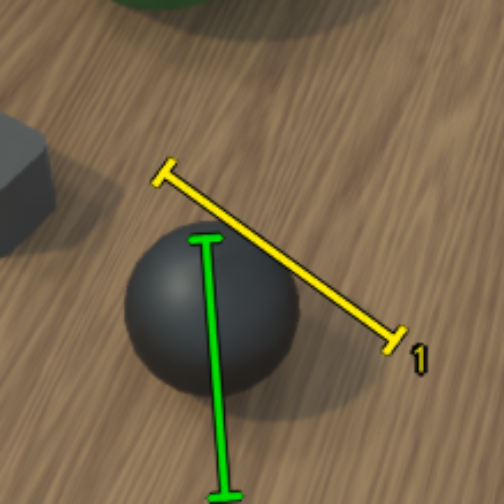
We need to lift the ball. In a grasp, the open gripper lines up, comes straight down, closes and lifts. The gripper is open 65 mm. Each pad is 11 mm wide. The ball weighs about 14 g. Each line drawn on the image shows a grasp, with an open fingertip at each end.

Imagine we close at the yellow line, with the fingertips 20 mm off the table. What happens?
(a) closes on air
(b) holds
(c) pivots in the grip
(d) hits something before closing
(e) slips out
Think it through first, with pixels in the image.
Open fingertips: (163, 172) and (394, 340)
Way in: clear.
The fingers overlap it by 10 mm from their tips.
They meet a corner or a slope.
That's too steep for friction to hold.
Answer: e
